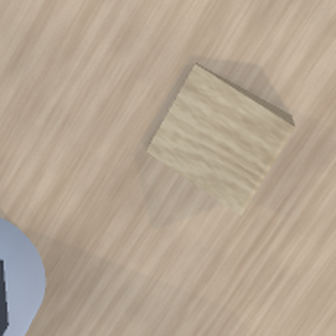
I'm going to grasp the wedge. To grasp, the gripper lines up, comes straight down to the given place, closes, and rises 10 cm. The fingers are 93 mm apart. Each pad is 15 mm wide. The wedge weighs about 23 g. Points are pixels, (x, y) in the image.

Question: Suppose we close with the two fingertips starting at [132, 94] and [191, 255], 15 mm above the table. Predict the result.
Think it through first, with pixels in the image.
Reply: Way in: clear.
Between the pads: nothing. They close 6 mm short of it.
Answer: The fingers miss it, and close on air.
